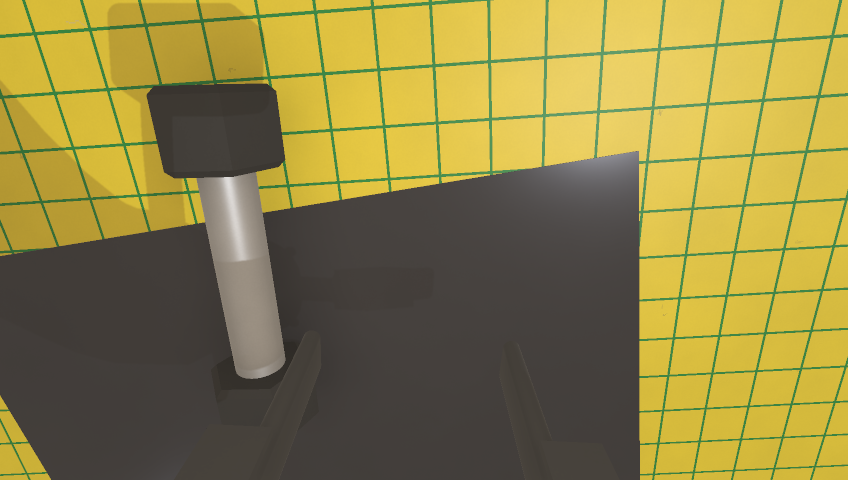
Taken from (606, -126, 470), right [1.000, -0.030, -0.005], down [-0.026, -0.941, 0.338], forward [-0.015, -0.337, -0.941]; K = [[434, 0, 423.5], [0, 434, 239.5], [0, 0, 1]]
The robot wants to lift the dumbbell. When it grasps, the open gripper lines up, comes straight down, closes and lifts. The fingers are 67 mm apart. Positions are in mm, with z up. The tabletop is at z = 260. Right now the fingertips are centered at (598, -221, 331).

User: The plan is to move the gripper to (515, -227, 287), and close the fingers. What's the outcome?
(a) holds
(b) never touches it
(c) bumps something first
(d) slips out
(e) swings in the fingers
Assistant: d

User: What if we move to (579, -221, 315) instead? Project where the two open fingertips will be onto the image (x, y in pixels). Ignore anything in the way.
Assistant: (286, 327) and (449, 335)

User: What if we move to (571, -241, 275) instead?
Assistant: (299, 320) and (430, 327)

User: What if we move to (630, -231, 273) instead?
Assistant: (413, 298) and (545, 306)

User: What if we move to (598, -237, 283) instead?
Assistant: (347, 320) and (483, 327)
